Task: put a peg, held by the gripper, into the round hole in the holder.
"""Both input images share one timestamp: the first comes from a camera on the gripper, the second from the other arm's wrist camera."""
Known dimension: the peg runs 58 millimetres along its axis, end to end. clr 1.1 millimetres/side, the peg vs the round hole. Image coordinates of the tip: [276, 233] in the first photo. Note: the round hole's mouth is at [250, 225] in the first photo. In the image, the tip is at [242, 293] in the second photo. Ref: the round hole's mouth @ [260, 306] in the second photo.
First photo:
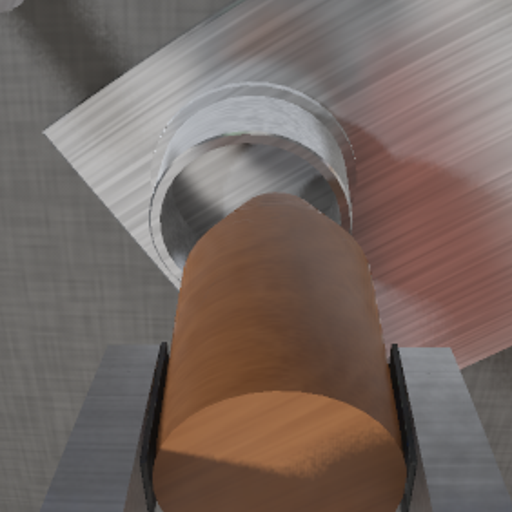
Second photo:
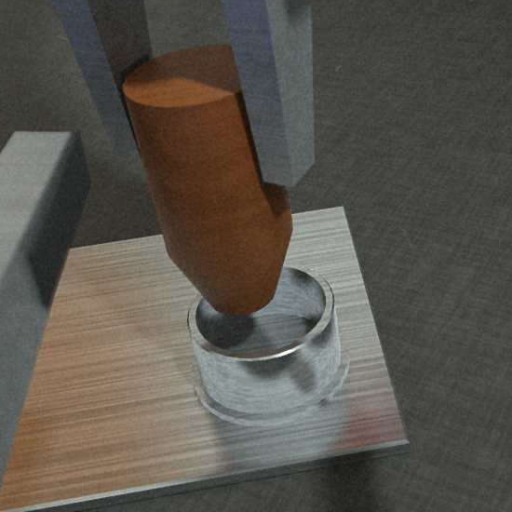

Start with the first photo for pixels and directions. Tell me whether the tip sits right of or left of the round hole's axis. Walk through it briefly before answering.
Tip at [276, 233], round hole at [250, 225]
Gap along the axis ≈ 2.9 mm
Pushed straight in, it lands at [276, 225]
Its miss has a component of 26.1 px right
Scale that way ≈ 5.79 px/mm
Offset = 26.1 / 5.79 = 4.5 mm
So: right
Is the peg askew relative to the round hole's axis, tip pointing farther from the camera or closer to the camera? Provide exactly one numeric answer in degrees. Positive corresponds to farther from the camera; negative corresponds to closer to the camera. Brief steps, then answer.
If it were straight, the peg would be seen about 30° from end-on
It's seen about 30° from end-on
Its back end leans 30 - 30 = 0°
So: 0
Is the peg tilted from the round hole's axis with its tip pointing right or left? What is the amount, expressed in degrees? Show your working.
Tip at [276, 233]
50 mm back along its center line: [278, 439]
If it were straight, that would be at [272, 442]
The difference has a component of 6.1 px right
At about 8.24 px/mm, that's 6.1 / 8.24 = 0.7 mm
Its back end leans asin(0.7 / 50) = 1° that way, so its tip points left
So: left, 1°
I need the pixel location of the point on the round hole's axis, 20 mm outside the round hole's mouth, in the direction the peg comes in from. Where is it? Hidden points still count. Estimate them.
[245, 289]
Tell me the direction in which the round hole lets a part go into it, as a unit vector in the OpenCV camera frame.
[-0.01, -0.66, 0.75]
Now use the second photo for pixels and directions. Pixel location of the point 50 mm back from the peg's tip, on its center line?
[202, 107]
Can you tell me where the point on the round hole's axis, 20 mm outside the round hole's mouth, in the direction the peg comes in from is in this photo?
[248, 239]
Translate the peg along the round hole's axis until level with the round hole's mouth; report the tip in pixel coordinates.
[244, 302]
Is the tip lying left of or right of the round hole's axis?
left
